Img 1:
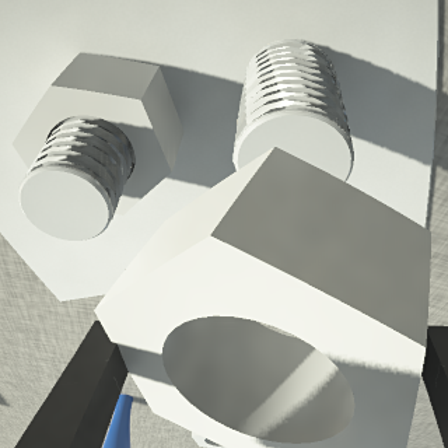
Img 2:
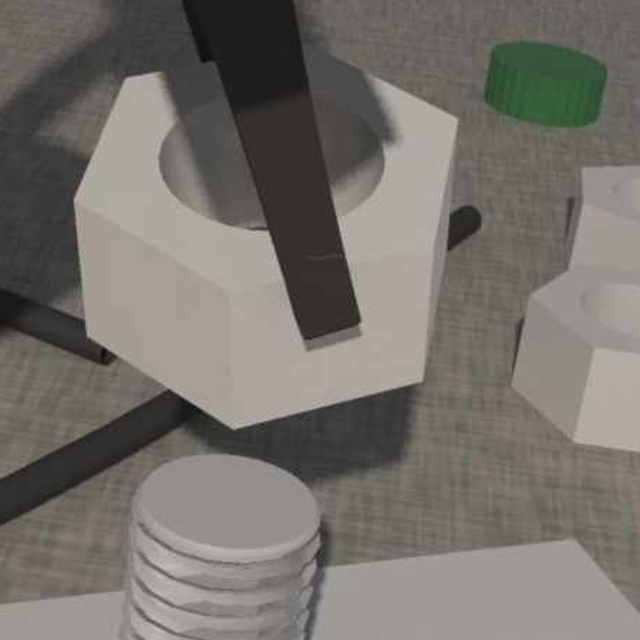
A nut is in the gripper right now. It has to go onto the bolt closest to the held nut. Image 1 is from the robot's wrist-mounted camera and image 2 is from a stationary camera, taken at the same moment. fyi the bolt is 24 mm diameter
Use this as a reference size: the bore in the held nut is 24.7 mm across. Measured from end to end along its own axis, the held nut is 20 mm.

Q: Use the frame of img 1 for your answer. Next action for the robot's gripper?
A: Tilt the nut's back end 15.2 deg right and 10.8 deg away from the camera, pivoting on its leading end. Move the nut 1.8 mm toward the camera. Then guide it straight on.
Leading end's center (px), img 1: [296, 283]
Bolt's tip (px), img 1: [294, 163]
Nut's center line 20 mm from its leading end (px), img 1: [255, 387]
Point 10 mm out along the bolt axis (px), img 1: [295, 196]
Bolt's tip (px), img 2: [229, 499]
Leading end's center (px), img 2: [272, 294]
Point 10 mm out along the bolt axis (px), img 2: [239, 429]
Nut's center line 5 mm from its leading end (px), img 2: [272, 262]
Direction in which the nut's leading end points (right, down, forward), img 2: [-0.03, 0.73, 0.69]
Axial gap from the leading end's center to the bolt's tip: 28.4 mm
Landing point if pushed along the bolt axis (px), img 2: [243, 500]
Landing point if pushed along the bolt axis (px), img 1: [293, 170]
